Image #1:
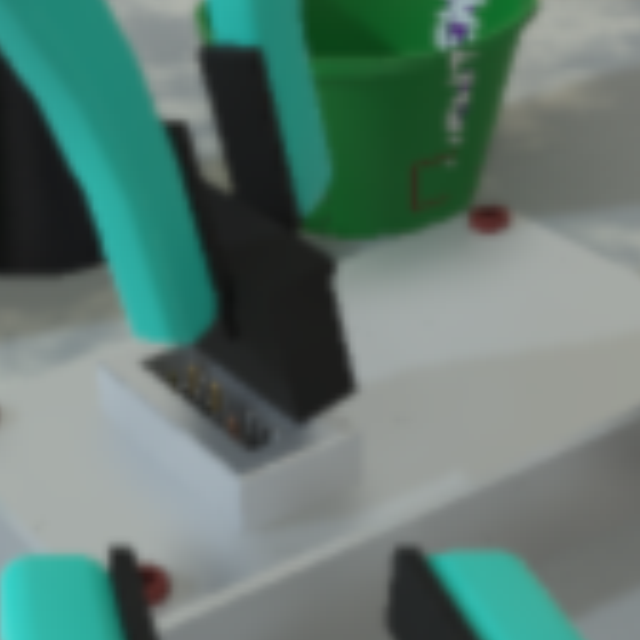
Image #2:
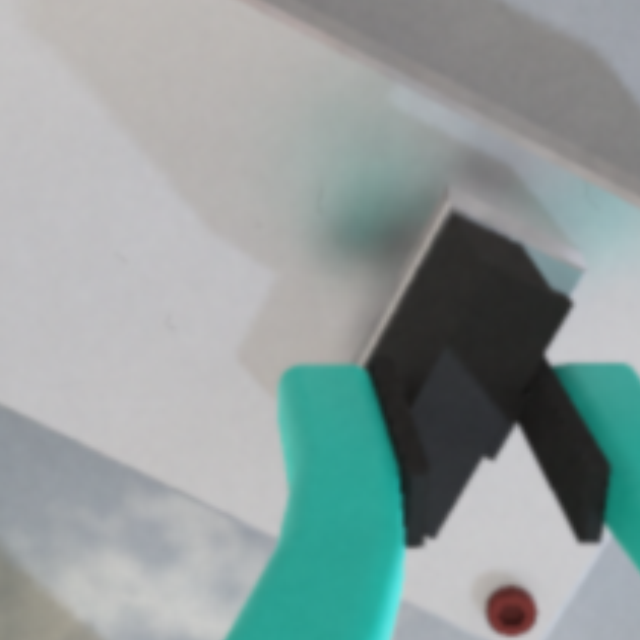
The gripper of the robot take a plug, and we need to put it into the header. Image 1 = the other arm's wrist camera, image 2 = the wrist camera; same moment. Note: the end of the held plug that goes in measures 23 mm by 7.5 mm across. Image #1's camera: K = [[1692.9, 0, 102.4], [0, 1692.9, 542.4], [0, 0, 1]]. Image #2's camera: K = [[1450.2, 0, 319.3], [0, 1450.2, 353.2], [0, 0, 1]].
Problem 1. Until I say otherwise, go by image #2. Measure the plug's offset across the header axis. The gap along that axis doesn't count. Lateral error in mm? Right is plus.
-1 mm
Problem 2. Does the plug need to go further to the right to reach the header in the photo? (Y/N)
Y
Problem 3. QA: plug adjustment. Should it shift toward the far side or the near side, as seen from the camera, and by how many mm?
Far side, 5 mm
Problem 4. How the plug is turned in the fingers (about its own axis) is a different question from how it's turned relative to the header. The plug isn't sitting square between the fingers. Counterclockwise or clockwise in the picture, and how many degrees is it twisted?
Clockwise, 25°
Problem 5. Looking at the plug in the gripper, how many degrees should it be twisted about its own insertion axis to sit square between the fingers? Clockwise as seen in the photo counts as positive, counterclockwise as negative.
-25°
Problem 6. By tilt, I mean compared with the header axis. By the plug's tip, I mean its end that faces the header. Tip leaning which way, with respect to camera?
Toward the camera.
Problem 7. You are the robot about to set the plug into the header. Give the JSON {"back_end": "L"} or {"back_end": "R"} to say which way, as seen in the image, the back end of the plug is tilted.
{"back_end": "R"}
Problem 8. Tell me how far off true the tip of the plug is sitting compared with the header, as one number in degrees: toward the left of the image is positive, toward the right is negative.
9°
